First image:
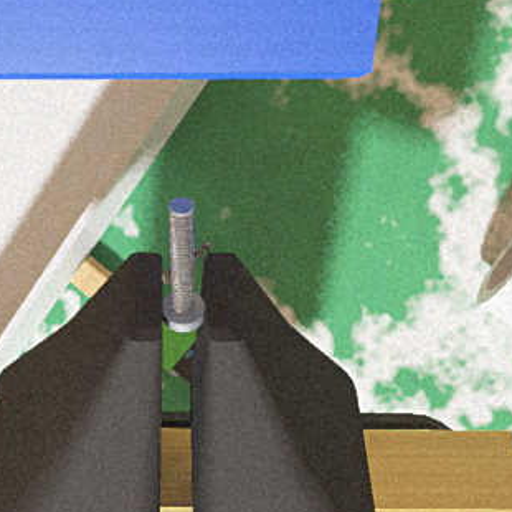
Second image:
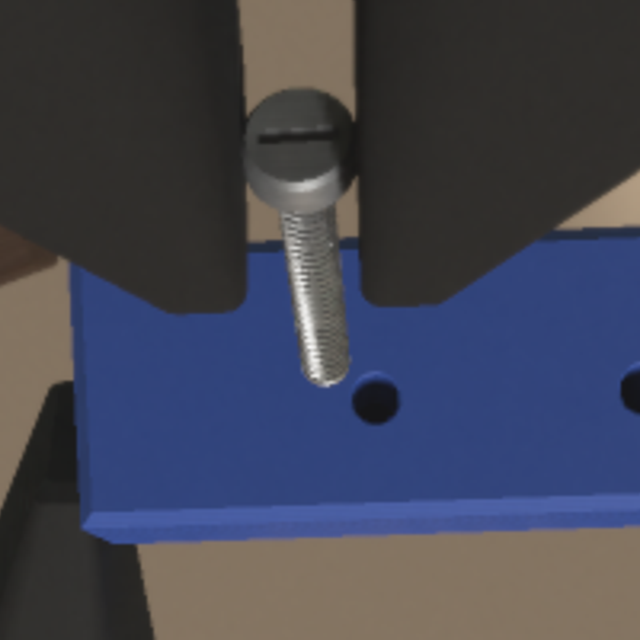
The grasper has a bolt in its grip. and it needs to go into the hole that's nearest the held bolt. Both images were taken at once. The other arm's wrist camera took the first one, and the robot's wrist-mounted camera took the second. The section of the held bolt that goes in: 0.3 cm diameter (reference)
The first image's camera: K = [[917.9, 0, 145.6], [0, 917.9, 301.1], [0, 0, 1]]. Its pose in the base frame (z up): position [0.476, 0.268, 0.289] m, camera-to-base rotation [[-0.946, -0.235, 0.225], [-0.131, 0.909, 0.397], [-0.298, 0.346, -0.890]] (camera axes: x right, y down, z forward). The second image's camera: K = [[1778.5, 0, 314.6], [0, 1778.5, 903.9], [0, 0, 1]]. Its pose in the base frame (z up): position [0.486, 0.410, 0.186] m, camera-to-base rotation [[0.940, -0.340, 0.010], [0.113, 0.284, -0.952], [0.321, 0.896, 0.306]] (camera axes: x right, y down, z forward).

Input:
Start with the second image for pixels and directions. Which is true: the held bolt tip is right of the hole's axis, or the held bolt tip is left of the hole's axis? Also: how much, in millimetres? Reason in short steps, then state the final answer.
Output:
Tip at [325, 365], hole at [375, 398]
Gap along the axis ≈ 17.3 mm
Pushed straight in, it lands at [332, 406]
Its miss has a component of 43.1 px left
Scale that way ≈ 14.38 px/mm
Offset = 43.1 / 14.38 = 3.0 mm
=> Left, 3.0 mm
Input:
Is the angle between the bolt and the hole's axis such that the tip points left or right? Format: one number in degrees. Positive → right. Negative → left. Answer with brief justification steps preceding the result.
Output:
Tip at [325, 365]
20 mm back along its center line: [300, 156]
If it were straight, that would be at [314, 297]
The difference has a component of 15.1 px left
At about 20.44 px/mm, that's 15.1 / 20.44 = 0.7 mm
Its back end leans asin(0.7 / 20) = 2° that way, so its tip points right
=> +2
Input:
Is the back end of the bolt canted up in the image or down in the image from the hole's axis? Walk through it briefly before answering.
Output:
Tip at [325, 365]
20 mm back along its center line: [300, 156]
If it were straight, that would be at [314, 297]
The difference has a component of 146.6 px up in the image
At about 21.31 px/mm, that's 146.6 / 21.31 = 6.9 mm
Its back end leans asin(6.9 / 20) = 20° that way, so its tip points down in the image
=> Up
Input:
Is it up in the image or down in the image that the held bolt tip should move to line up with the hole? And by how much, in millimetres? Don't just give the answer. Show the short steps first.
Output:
Tip at [325, 365], hole at [375, 398]
Gap along the axis ≈ 17.3 mm
Pushed straight in, it lands at [332, 406]
Its miss has a component of 7.7 px down in the image
Scale that way ≈ 14.79 px/mm
Offset = 7.7 / 14.79 = 0.5 mm
=> Up, 0.5 mm
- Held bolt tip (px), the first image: [181, 205]
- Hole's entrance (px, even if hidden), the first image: [154, 56]
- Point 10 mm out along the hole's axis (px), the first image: [155, 145]
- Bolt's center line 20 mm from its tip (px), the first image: [183, 308]
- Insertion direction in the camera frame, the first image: [-0.01, -0.84, -0.54]
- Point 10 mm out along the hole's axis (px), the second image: [375, 375]
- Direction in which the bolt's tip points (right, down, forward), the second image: [0.07, 0.22, 0.97]
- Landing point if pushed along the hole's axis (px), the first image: [183, 57]
